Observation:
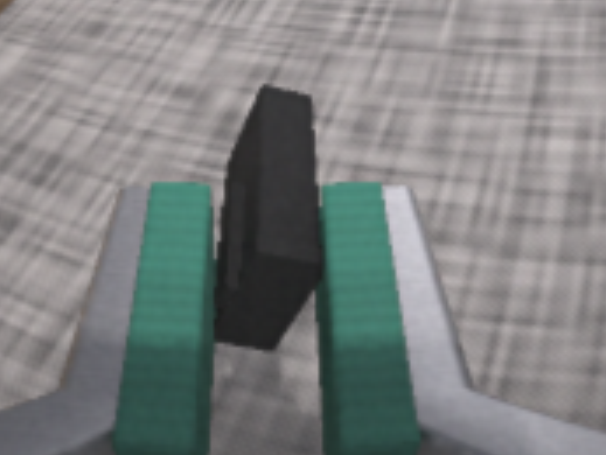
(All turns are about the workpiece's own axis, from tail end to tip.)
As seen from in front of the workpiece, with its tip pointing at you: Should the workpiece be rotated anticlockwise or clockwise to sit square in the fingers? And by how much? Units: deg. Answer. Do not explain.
18 deg clockwise

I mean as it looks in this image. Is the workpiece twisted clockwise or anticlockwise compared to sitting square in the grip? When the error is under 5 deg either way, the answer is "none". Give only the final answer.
clockwise

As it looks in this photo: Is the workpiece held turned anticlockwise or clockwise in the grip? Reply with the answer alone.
clockwise
